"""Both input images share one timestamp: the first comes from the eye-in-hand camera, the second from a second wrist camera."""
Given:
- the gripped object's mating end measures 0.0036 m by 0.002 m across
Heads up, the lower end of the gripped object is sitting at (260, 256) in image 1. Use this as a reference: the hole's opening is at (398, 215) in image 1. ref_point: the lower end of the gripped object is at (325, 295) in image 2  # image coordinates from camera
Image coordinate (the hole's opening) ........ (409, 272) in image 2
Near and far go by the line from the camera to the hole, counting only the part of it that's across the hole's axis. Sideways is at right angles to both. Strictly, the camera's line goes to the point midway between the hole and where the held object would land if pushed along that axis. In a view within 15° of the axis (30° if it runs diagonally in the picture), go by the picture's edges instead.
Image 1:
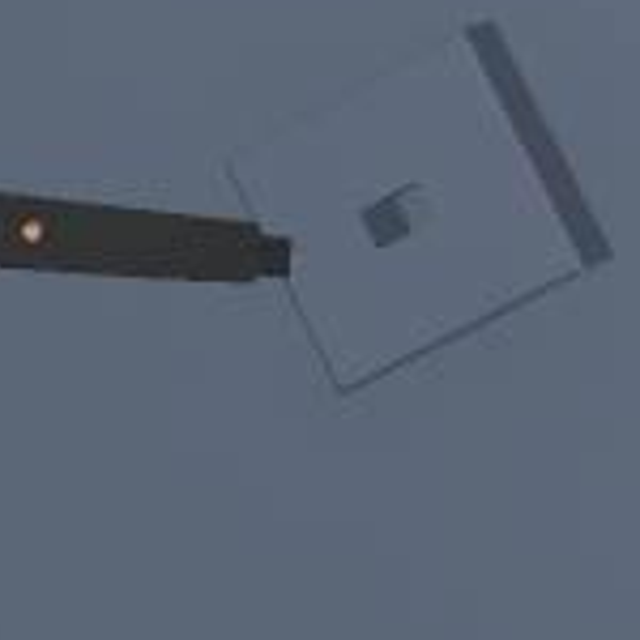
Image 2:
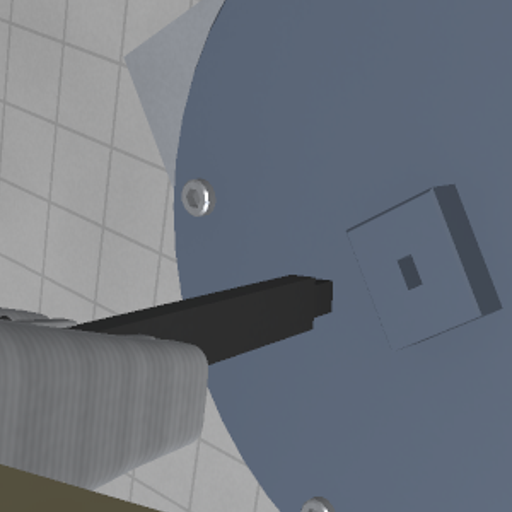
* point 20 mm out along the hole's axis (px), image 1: (238, 287)
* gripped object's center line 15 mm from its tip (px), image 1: (90, 240)
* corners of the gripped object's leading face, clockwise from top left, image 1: (230, 235), (293, 238), (290, 277), (226, 274)
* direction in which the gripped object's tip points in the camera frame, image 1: [0.32, 0.18, 0.93]
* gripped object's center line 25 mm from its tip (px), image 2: (195, 332)
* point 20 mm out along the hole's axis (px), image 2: (301, 299)
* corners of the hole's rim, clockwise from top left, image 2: (396, 260), (411, 253), (422, 284), (408, 290)
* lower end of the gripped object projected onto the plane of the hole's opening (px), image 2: (416, 272)
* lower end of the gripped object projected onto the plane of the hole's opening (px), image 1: (395, 198)
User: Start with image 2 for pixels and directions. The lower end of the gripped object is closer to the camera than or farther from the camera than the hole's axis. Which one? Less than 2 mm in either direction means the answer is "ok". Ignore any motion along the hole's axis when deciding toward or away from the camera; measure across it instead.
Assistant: ok
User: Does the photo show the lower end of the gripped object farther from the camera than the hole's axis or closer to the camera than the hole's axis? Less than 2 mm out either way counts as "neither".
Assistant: neither
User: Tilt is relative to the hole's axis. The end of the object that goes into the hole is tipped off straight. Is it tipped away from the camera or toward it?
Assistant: away
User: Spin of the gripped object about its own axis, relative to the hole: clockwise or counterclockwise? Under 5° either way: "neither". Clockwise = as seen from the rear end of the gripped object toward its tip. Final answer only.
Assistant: clockwise
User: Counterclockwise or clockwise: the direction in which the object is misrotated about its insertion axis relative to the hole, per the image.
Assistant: clockwise
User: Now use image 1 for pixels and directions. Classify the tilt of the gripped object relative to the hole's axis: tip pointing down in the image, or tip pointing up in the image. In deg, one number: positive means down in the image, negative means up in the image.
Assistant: 14
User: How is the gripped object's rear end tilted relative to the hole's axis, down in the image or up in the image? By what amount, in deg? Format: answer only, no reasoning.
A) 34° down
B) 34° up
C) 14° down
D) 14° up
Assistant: D
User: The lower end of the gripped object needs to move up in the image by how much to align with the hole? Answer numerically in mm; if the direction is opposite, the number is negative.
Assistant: -1.0
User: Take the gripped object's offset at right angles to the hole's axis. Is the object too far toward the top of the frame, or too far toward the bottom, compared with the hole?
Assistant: Too far toward the top
